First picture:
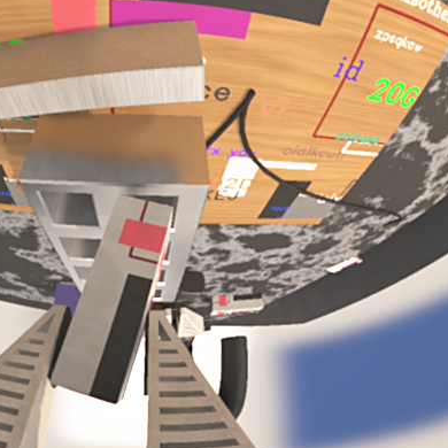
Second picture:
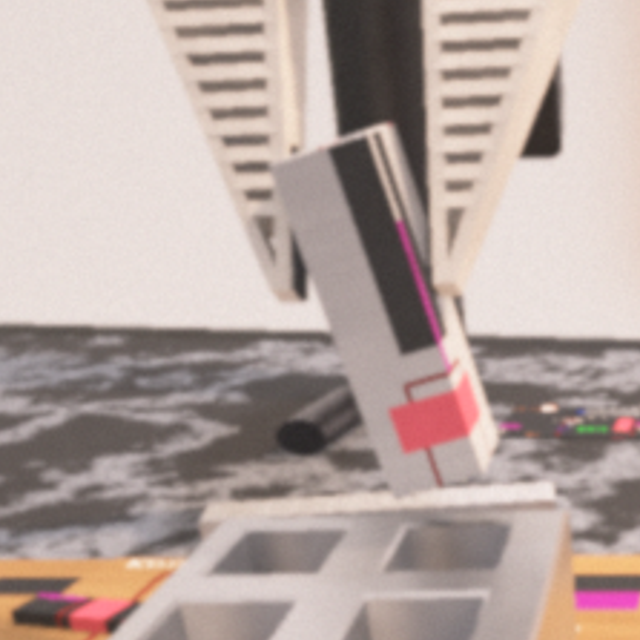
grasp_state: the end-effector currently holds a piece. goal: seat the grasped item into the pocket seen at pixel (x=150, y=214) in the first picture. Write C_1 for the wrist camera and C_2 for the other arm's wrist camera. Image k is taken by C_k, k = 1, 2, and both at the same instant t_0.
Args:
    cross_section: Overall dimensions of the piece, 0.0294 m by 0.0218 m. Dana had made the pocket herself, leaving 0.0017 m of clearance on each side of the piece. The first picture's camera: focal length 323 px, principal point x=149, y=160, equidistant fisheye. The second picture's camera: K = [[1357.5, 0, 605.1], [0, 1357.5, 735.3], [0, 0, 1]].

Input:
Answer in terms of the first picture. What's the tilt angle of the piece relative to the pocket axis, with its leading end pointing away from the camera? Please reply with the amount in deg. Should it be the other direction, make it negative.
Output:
-1
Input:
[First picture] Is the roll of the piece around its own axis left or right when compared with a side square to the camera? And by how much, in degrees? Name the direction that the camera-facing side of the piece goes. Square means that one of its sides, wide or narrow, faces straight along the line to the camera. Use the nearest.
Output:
left, 9°
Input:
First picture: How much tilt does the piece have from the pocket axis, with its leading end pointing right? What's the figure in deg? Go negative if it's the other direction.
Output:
+14
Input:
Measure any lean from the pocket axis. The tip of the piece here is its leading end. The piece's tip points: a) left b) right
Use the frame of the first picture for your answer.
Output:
b
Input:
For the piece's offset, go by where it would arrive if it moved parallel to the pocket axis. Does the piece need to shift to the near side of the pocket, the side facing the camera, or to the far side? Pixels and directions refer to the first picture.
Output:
far
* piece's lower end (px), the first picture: x=146, y=218
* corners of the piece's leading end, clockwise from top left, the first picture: x=120, y=194, x=172, y=206, x=168, y=238, x=124, y=227
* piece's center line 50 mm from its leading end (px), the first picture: x=109, y=332
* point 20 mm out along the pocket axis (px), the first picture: x=149, y=252
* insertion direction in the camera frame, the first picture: [0.02, -0.77, 0.64]
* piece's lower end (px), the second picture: x=448, y=469
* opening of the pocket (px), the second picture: x=448, y=544
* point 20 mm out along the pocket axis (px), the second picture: x=440, y=458
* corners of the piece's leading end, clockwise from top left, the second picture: x=416, y=463, x=496, y=441, x=482, y=475, x=396, y=499
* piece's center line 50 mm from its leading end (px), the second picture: x=373, y=256
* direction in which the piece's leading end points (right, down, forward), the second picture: [0.28, 0.85, 0.44]
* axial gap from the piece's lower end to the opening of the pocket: 12 mm
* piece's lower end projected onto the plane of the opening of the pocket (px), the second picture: x=453, y=519
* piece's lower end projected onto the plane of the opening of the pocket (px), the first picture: x=146, y=194
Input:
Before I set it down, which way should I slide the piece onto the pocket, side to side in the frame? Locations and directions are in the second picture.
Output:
Left
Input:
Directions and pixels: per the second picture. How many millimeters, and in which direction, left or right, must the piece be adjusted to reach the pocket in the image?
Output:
2 mm, left
